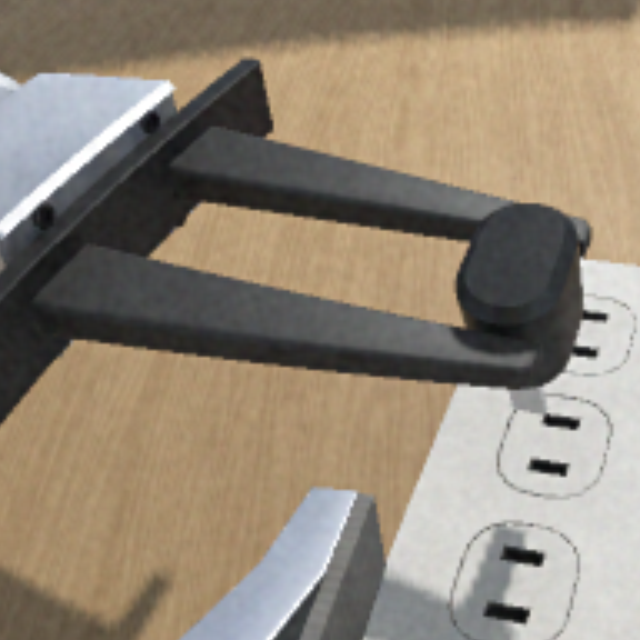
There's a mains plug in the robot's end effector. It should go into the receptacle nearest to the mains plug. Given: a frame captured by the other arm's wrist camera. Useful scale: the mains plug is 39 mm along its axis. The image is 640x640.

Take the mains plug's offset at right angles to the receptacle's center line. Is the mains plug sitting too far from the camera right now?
No
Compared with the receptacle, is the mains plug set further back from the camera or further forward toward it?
Further forward
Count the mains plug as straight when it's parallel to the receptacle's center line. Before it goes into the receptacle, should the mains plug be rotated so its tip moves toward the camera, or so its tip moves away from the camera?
It should be rotated so its tip moves toward the camera.
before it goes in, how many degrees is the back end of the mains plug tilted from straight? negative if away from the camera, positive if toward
+13°
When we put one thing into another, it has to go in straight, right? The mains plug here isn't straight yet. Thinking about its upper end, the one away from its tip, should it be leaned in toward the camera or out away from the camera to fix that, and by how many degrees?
Out away from the camera, 13 degrees.
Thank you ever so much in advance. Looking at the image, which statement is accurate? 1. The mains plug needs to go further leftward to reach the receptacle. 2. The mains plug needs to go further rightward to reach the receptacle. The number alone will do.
2
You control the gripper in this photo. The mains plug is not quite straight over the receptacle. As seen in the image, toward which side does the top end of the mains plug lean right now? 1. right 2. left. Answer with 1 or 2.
2
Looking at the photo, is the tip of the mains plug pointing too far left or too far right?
It's pointing too far right.
